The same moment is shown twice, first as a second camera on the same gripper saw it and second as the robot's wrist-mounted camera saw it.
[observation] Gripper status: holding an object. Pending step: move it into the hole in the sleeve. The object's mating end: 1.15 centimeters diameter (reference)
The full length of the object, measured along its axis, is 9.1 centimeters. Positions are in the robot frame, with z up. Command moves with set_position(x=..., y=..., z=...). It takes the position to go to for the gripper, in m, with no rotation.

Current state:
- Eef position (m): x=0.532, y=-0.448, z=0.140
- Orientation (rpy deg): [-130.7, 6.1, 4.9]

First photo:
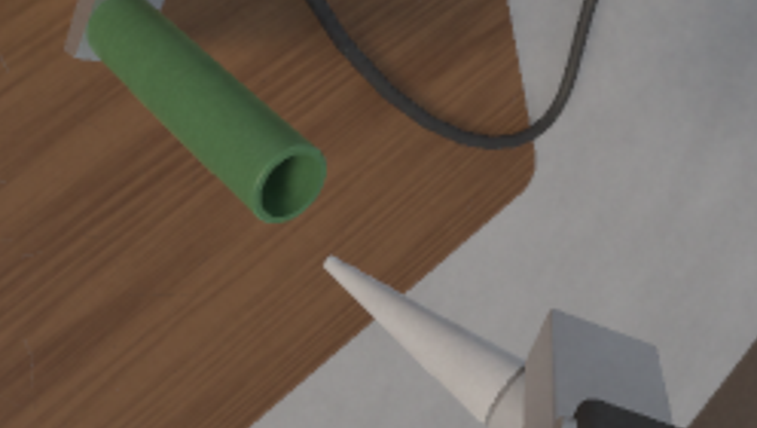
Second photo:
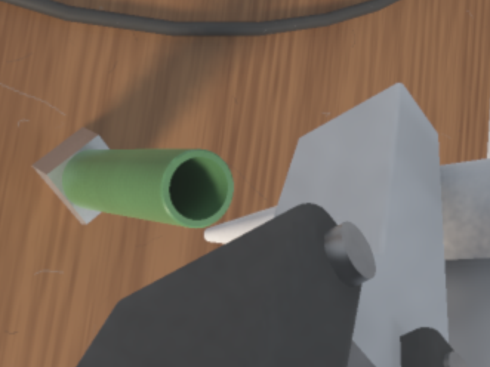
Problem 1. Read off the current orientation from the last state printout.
[-130.7, 6.1, 4.9]
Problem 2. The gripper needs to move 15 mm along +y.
set_position(x=0.532, y=-0.433, z=0.140)
